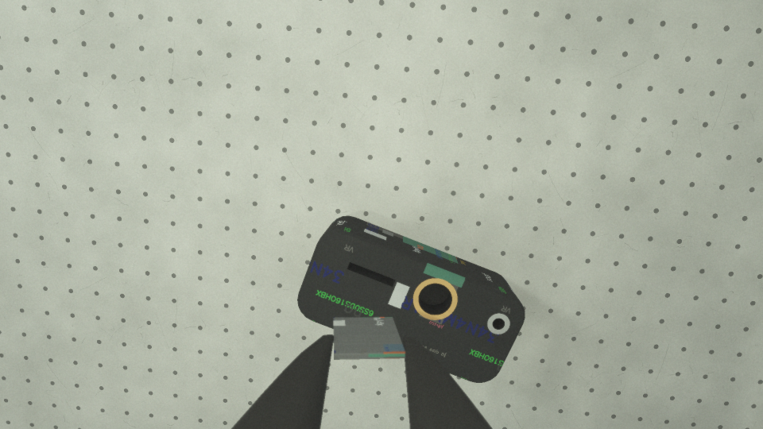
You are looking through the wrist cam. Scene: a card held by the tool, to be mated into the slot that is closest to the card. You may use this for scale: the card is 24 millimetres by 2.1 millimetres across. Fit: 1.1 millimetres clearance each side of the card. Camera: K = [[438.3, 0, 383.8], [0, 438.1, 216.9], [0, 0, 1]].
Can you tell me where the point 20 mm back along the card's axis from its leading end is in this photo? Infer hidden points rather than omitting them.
[367, 340]

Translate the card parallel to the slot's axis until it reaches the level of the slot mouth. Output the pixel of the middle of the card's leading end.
[372, 275]

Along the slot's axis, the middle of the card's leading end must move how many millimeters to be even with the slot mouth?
55.7 mm

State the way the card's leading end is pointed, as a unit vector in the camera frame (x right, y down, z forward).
[-0.12, -0.16, 0.98]

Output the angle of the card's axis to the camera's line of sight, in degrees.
23

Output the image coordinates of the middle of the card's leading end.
[363, 319]

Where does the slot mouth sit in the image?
[371, 274]

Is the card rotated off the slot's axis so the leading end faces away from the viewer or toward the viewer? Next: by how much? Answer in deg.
4 degrees away

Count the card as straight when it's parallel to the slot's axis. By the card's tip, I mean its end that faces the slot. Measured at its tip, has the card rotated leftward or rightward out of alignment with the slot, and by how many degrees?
Leftward, 9°

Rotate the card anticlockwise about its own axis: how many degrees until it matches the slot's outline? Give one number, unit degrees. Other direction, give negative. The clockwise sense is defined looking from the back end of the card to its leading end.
-19
